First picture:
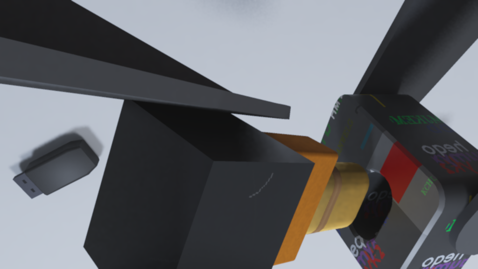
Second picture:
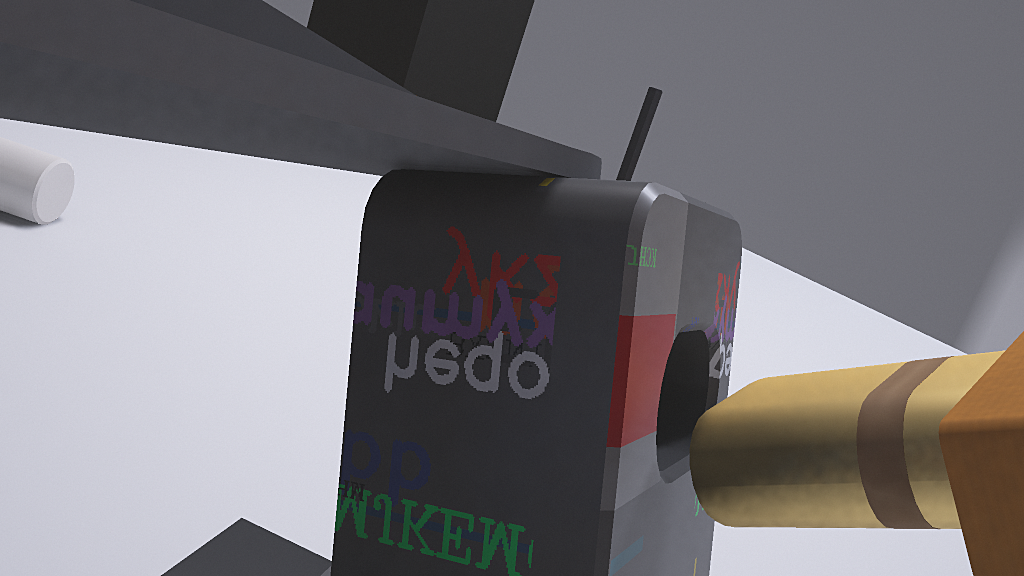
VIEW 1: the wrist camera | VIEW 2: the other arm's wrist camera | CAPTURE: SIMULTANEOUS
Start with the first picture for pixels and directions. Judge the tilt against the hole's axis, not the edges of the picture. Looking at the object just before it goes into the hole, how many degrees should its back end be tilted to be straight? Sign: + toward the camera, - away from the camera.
-23.1°

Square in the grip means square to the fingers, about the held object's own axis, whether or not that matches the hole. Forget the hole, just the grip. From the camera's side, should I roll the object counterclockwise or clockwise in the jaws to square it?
counterclockwise

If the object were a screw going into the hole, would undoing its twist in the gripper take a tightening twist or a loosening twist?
It would take a loosening twist of 17.6 degrees.

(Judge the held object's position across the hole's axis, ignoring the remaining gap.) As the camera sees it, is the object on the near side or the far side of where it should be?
the far side

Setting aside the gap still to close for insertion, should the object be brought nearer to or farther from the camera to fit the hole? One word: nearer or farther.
nearer

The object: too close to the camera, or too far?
Too far

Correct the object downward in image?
Yes

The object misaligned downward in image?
No

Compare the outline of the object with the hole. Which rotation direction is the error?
Counterclockwise

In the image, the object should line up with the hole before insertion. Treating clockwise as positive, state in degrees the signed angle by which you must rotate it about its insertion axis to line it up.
+11.9°
